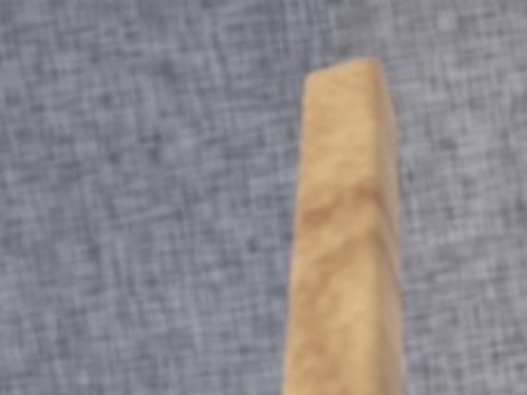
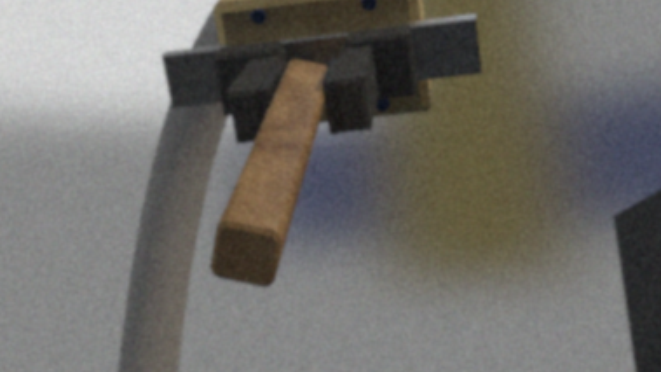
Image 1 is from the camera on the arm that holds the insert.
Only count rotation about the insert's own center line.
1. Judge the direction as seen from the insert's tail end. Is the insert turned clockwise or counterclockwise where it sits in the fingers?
counterclockwise

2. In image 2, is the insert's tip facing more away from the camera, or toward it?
toward
